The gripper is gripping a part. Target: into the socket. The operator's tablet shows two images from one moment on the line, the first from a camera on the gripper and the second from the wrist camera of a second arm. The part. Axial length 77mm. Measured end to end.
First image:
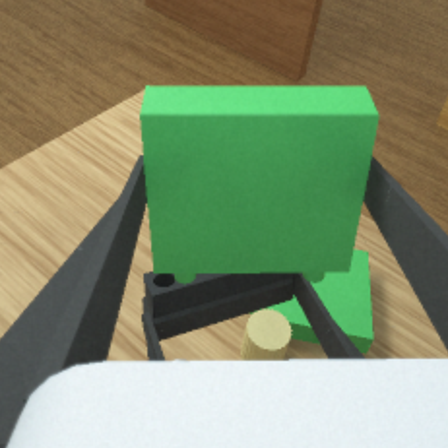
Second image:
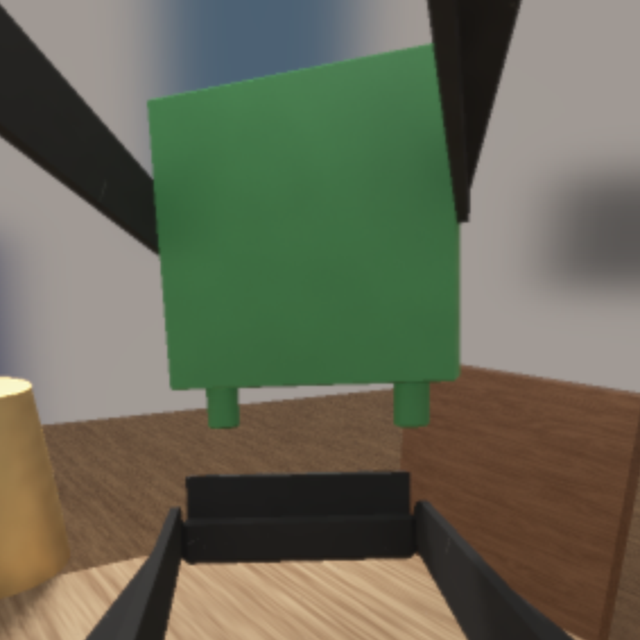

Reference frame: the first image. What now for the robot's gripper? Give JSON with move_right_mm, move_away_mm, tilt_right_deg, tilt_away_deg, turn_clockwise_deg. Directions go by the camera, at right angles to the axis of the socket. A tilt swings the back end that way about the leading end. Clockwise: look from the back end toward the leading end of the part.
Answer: {"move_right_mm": -11.8, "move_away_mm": 21.8, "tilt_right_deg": -1, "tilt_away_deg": 9, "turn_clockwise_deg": -21}

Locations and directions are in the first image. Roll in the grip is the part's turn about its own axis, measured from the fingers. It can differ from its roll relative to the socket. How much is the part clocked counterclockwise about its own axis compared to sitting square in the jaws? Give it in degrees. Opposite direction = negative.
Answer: 0
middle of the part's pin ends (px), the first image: (249, 275)
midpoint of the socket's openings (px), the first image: (219, 264)
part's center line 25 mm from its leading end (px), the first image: (252, 226)
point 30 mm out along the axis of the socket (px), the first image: (218, 203)
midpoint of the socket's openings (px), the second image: (296, 473)
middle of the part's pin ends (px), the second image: (313, 426)
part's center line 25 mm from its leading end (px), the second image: (309, 322)
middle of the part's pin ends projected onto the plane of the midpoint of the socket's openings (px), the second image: (314, 477)
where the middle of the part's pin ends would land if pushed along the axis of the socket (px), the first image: (249, 301)
